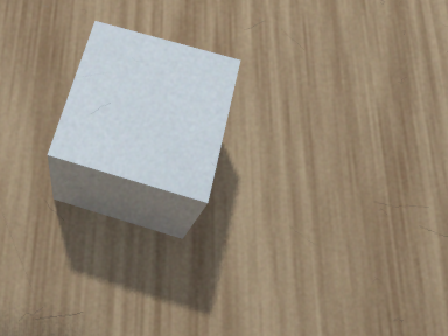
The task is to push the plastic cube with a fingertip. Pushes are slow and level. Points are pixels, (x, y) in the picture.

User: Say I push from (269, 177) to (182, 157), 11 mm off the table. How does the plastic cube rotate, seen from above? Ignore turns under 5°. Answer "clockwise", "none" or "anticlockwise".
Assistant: none
